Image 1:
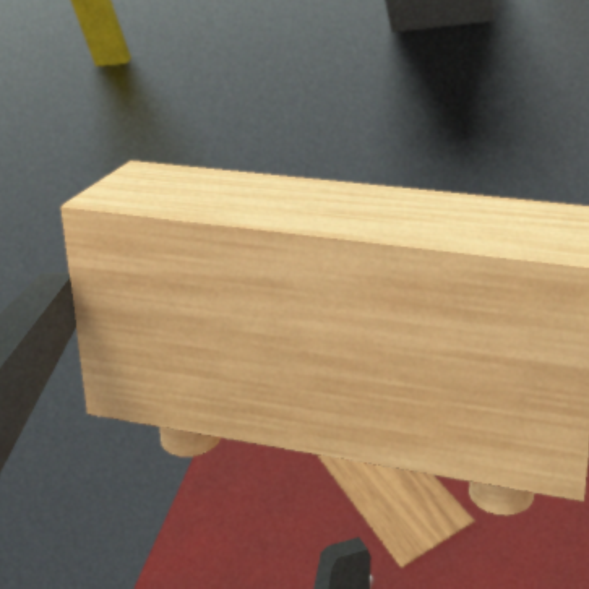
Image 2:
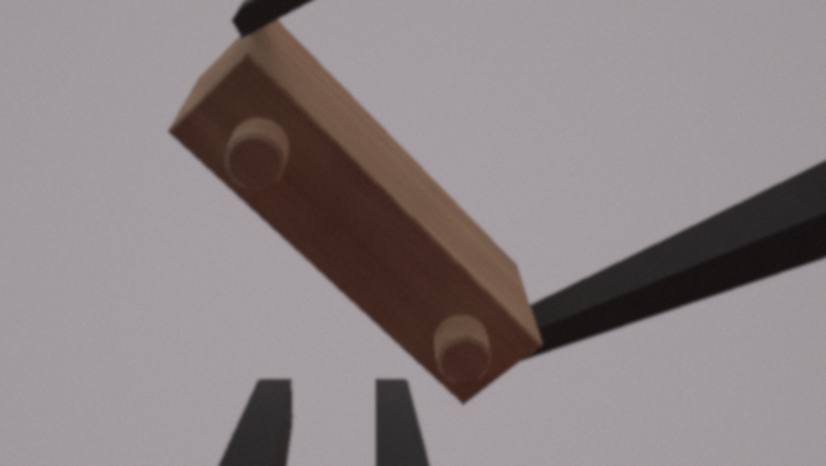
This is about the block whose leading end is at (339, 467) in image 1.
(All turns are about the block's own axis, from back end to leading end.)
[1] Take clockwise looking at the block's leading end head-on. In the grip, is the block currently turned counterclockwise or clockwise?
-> counterclockwise
